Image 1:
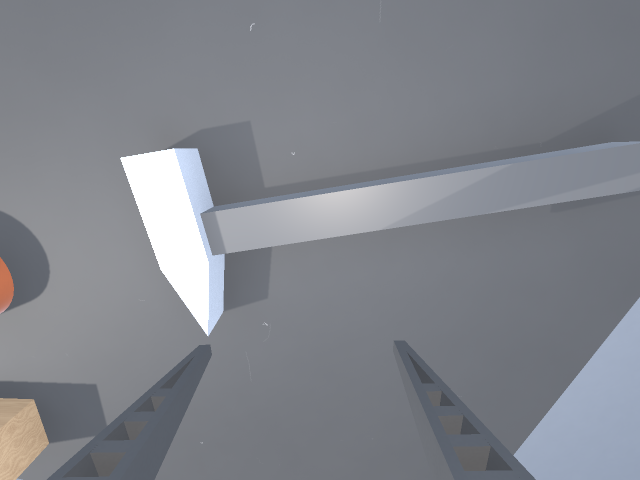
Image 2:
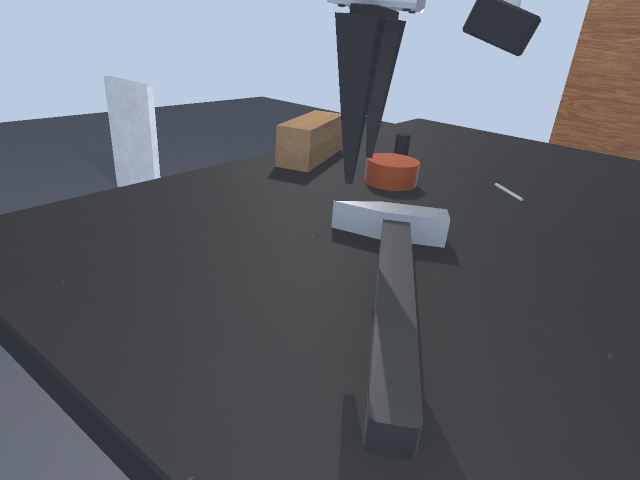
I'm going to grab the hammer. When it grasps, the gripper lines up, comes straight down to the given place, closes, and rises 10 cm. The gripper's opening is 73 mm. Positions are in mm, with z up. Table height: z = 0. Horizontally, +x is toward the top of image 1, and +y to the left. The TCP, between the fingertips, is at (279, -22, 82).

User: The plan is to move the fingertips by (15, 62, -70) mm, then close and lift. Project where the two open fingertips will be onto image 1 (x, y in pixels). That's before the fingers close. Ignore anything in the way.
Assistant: (151, 253) and (268, 250)

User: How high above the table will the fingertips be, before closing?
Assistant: 13 mm

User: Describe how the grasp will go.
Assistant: It's held firmly, and lifts cleanly.
